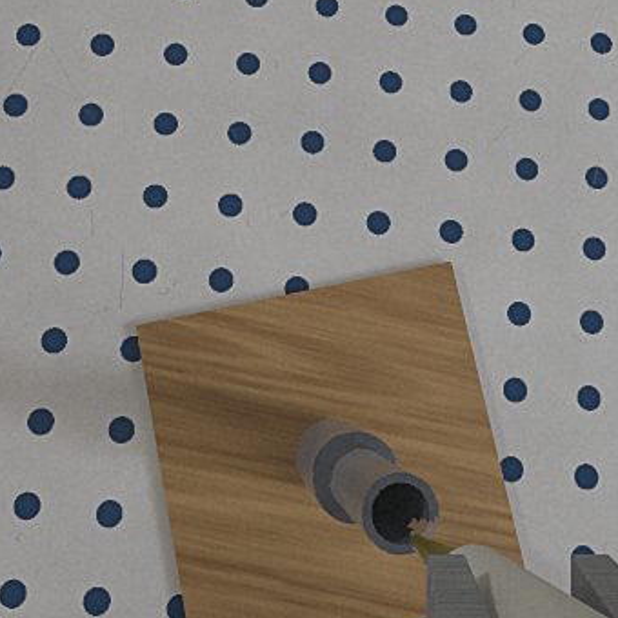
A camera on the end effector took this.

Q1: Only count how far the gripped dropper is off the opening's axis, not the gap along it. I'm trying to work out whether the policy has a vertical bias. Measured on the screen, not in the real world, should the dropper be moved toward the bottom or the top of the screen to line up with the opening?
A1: Top

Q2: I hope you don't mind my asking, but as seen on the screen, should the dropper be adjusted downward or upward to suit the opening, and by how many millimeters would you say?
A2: Upward, 3.3 mm

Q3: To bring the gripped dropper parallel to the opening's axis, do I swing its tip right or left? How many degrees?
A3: Left, 3.1°

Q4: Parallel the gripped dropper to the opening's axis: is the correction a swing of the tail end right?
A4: Yes

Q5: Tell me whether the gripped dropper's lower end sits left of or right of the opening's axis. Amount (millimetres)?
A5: Right, 1.3 mm

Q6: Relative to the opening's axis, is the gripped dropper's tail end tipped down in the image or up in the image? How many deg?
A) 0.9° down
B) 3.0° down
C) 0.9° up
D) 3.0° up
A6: D

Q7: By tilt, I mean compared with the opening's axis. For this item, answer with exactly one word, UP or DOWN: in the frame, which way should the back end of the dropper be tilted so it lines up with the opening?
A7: DOWN
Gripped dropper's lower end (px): (416,539)
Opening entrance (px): (400,513)
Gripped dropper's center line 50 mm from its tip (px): (481,594)
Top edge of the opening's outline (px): (400,482)
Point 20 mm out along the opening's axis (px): (424,533)
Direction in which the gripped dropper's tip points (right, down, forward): [-0.04, 0.26, 0.97]

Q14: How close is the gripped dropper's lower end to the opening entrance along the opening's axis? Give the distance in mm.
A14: Unclear from nearly end-on: probably 1 to 19 mm. A side view would help.
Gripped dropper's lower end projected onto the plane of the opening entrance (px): (408,532)
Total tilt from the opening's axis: 4.3°
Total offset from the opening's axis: 3.5 mm
